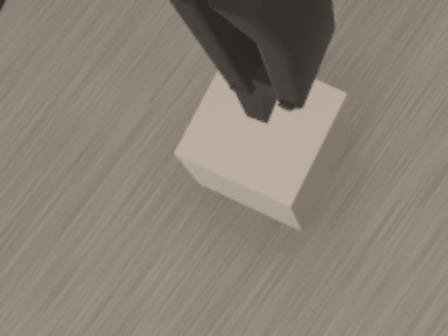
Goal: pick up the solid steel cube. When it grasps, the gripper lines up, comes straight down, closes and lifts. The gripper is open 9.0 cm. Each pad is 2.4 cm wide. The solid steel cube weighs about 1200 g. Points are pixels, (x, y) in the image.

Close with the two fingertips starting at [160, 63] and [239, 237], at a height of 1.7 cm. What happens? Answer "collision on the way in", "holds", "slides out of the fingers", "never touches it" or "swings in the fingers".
slides out of the fingers
